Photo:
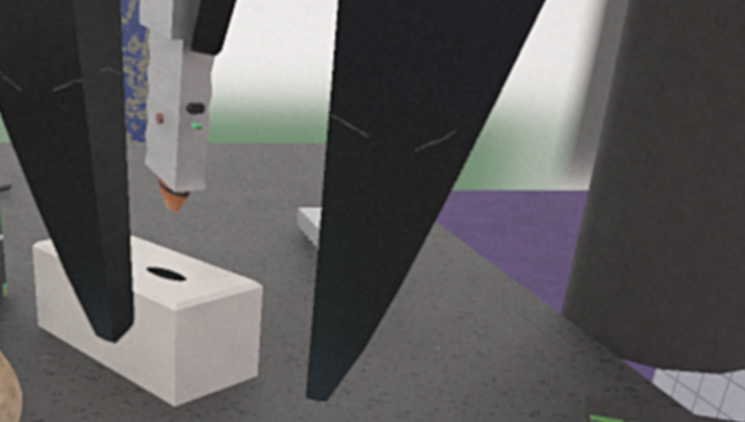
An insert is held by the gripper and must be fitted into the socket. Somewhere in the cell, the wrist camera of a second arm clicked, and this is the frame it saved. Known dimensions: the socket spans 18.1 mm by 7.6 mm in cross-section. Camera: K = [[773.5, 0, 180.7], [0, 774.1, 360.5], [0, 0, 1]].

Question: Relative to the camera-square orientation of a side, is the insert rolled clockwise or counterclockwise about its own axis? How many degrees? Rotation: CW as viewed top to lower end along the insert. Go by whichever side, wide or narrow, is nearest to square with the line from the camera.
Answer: counterclockwise, 22°
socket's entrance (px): [166, 273]
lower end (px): [172, 207]
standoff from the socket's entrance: 20.2 mm
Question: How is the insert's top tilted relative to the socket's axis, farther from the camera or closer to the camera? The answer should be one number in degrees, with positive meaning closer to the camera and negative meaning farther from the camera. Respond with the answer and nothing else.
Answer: 8
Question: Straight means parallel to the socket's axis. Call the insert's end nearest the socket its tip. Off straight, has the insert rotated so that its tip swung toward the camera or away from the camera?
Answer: Away from the camera
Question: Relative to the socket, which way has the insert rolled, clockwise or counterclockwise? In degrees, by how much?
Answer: clockwise, 17°
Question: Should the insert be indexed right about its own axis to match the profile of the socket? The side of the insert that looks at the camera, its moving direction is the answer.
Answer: yes
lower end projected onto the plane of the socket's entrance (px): [172, 272]
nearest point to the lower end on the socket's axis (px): [166, 208]
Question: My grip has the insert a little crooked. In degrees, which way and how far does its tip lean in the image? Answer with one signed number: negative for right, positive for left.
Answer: 2°
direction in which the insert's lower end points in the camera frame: [-0.06, 0.84, 0.53]
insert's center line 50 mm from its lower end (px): [181, 26]
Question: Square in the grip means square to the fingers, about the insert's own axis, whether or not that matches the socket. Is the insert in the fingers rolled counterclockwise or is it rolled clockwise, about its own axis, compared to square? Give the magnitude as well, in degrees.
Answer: counterclockwise, 9°
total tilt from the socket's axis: 8°
